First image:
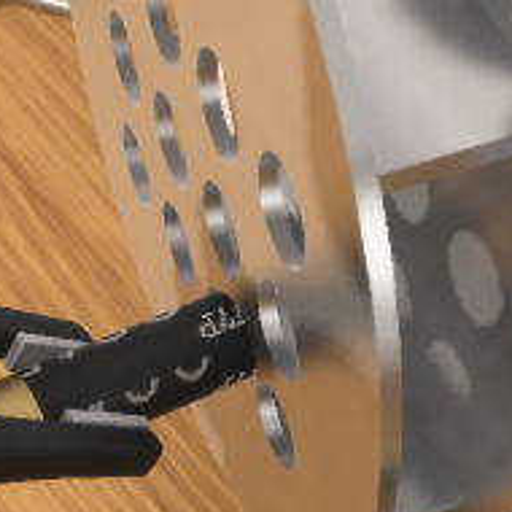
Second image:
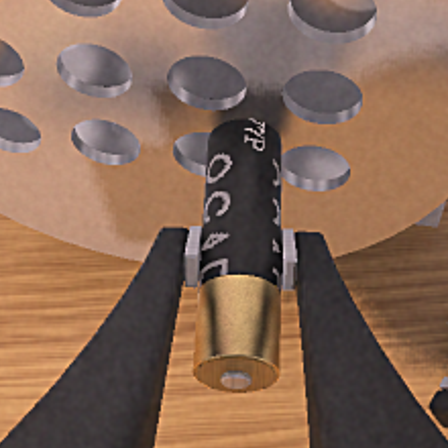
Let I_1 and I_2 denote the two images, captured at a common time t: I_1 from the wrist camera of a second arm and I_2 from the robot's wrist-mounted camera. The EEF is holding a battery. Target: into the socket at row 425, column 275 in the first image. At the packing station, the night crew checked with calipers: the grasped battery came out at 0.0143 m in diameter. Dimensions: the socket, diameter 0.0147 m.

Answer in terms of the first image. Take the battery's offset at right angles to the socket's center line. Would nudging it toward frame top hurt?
Yes
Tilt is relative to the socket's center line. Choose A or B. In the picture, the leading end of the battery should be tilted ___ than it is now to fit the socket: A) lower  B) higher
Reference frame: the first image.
A
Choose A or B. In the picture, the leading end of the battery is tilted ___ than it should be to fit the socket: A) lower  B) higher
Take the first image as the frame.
B
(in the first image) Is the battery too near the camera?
No
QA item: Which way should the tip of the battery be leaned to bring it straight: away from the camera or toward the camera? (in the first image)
The tip should be leaned 5° toward the camera.
